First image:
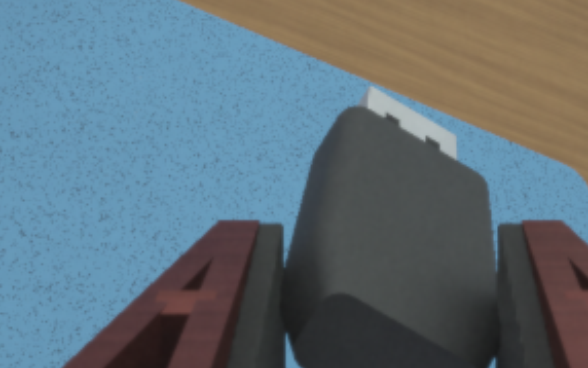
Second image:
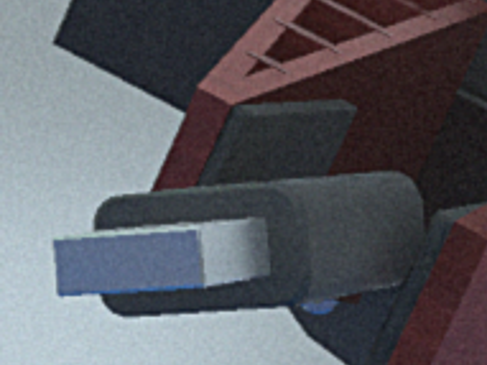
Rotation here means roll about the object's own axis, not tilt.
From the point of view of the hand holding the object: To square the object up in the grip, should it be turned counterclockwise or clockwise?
Counterclockwise

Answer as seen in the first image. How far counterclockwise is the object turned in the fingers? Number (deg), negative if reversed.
-31

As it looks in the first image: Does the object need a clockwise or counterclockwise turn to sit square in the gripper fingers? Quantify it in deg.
31 deg counterclockwise

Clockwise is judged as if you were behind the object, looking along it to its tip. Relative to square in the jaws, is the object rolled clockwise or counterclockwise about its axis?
Clockwise
